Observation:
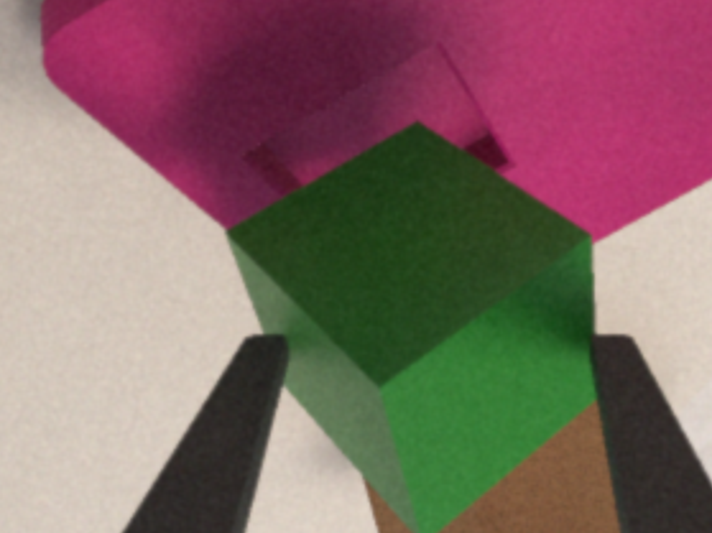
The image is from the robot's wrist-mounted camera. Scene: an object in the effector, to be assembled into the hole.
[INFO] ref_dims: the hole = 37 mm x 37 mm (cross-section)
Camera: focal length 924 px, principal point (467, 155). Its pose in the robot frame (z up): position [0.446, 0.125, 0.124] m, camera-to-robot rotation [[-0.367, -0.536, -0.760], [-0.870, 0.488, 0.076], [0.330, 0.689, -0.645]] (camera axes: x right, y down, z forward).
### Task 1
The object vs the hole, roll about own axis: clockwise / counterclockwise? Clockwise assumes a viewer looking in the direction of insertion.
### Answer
Clockwise
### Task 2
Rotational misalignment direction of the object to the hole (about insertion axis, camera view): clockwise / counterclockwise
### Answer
clockwise
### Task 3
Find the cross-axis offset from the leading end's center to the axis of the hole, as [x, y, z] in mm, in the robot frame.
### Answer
[-6.8, -10.7, 0.0]
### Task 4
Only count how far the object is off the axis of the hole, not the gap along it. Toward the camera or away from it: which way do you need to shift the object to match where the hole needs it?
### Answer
Away
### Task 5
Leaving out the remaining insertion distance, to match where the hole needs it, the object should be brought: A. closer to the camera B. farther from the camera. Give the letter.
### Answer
B
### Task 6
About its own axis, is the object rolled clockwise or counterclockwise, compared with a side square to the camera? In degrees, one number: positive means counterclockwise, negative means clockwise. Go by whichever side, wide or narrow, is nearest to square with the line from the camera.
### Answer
-23.5
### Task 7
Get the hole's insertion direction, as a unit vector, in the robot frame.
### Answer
[0.00, 0.00, -1.00]
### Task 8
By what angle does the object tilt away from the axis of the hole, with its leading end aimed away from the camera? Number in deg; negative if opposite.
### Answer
8.1
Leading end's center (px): (348, 255)
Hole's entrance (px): (389, 161)
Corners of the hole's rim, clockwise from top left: (247, 156), (437, 47), (511, 165), (349, 255)
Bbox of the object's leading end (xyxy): [223, 120, 446, 384]
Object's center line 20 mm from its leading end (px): (422, 320)
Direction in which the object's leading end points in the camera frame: [-0.64, -0.42, 0.65]
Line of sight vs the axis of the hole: 48.2 deg
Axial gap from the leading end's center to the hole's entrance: 19.9 mm
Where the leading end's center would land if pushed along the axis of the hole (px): (321, 170)
